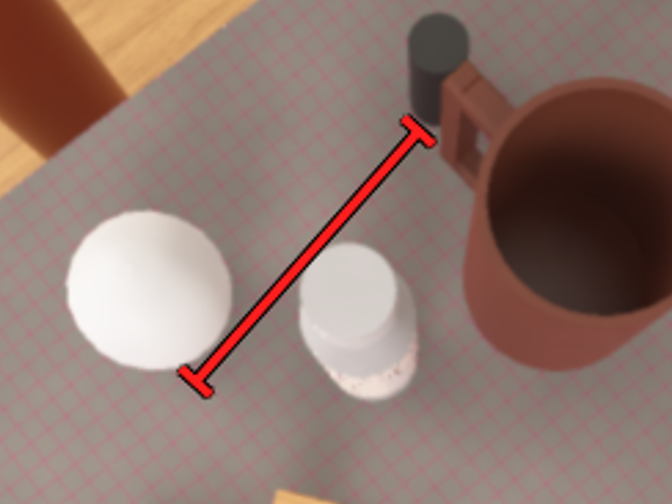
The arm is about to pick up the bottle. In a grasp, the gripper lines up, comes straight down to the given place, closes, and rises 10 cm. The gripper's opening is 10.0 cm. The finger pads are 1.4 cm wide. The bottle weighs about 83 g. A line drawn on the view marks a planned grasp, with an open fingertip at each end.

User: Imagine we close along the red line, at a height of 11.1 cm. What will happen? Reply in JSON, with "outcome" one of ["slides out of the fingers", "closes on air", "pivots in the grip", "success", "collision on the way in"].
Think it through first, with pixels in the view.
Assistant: Open fingertips: (195, 381) and (418, 131)
Way in: clear.
The fingers overlap it by 0.4 cm from their tips.
They meet a corner or a slope.
That's too steep for friction to hold.
Answer: {"outcome": "slides out of the fingers"}
